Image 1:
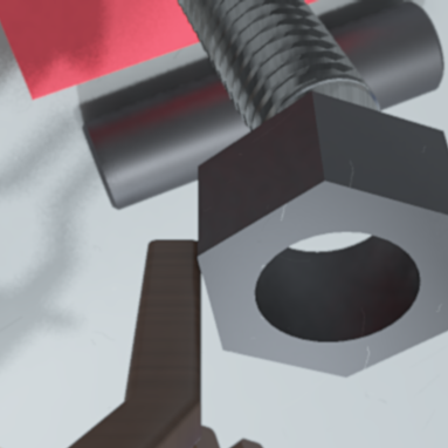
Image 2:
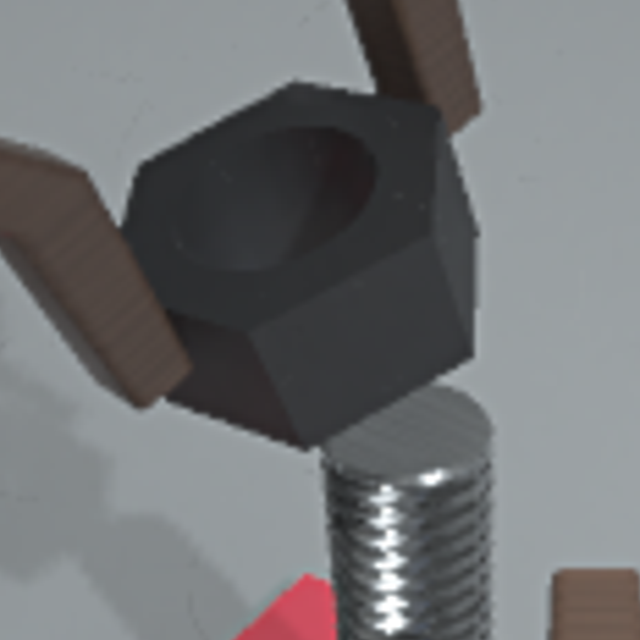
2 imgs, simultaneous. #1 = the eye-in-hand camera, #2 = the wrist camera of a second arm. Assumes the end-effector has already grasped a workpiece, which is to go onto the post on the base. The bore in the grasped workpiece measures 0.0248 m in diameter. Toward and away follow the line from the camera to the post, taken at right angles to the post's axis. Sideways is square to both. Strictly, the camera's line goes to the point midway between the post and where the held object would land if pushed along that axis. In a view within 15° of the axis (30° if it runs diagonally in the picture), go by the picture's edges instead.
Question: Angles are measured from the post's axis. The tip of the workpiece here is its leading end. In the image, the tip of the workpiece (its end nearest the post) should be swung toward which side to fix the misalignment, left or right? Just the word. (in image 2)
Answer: left
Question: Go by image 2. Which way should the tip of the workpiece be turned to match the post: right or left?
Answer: Left
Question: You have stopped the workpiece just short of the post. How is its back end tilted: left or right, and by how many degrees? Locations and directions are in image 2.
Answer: Left, 14°
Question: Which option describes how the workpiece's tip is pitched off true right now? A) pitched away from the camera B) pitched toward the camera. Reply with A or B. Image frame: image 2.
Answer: A
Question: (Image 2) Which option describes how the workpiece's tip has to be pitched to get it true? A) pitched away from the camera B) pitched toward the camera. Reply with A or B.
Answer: B
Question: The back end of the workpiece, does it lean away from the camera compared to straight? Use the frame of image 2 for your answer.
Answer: No
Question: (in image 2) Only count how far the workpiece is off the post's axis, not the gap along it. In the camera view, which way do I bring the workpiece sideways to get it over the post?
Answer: To the right
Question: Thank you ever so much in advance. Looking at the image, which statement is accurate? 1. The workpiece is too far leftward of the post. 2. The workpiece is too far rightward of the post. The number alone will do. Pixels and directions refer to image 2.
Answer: 1
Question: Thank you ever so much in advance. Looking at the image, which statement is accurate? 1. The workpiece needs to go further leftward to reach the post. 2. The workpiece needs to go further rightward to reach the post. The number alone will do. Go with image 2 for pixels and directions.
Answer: 2
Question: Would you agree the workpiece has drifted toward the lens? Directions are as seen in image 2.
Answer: Yes
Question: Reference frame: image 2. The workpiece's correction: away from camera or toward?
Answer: Away from the camera.
